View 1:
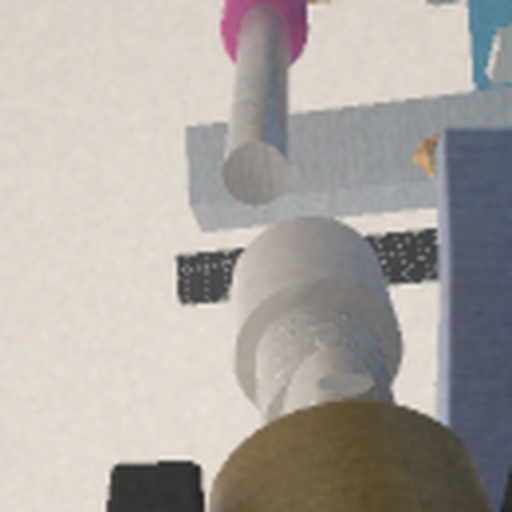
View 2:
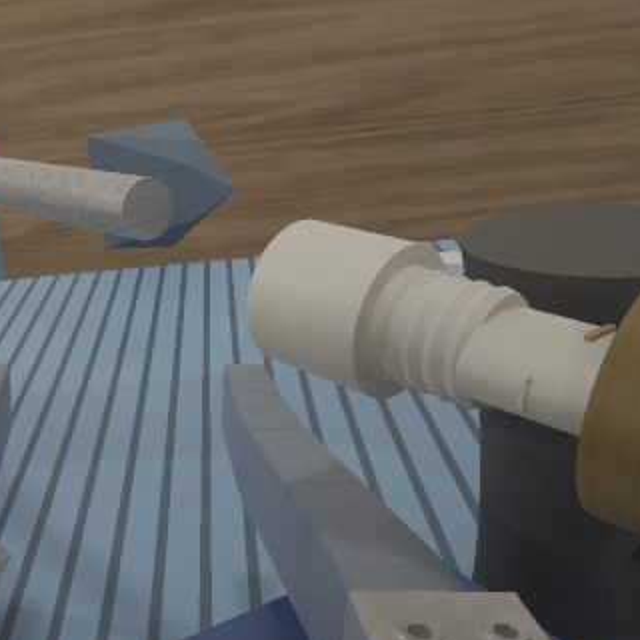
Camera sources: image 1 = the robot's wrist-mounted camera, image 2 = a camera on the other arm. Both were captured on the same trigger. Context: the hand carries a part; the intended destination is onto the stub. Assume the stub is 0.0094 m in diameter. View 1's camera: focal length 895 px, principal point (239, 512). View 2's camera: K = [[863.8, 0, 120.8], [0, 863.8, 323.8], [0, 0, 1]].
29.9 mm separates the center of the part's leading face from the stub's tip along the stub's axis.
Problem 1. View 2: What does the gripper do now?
Swing the part's back end 2.4 degrees up in the image and 4.7 degrees towards the camera, pivoting on its leading end. Move the part 6.4 mm up in the image and 2.1 mm towards the camera. Then guide it straight on.
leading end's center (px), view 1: (306, 288)
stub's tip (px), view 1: (255, 174)
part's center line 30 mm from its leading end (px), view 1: (332, 442)
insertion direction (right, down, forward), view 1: [0.04, -0.71, 0.70]
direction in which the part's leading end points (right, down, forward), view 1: [-0.02, -0.66, 0.75]
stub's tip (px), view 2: (148, 209)
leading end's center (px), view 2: (295, 290)
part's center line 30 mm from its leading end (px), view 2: (533, 362)
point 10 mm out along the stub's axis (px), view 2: (191, 217)
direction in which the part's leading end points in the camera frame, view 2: [-0.63, -0.26, 0.73]
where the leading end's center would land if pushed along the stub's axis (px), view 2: (149, 254)
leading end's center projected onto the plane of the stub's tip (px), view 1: (303, 174)

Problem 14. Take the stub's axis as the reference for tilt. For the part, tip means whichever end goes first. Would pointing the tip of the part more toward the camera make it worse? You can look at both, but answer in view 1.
No

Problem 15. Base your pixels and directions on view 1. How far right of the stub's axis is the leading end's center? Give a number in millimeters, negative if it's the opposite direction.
6.7

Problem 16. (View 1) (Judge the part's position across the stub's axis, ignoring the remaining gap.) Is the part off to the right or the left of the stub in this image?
The right
